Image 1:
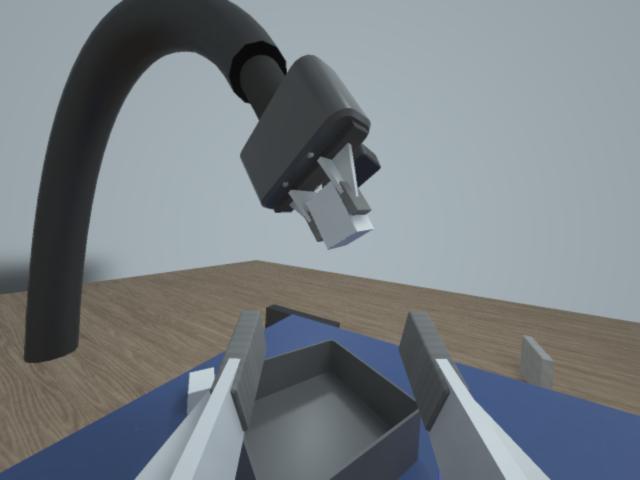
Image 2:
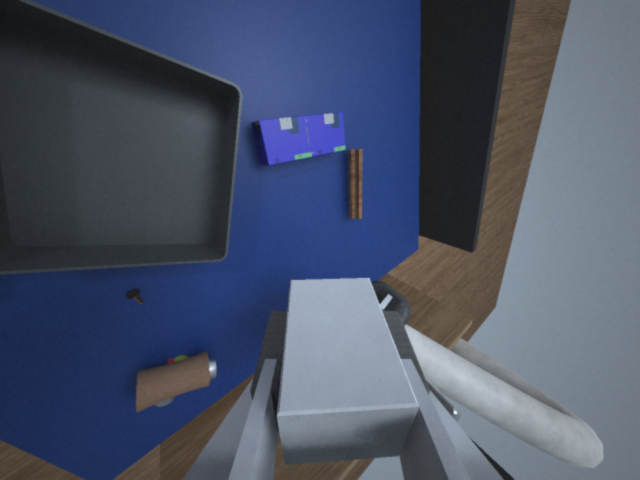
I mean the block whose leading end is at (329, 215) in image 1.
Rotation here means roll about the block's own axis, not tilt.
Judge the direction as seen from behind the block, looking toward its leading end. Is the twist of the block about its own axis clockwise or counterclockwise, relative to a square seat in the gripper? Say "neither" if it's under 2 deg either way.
Counterclockwise

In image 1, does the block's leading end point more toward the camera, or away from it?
Toward

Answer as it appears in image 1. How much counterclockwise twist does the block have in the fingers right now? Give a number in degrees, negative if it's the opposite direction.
-3
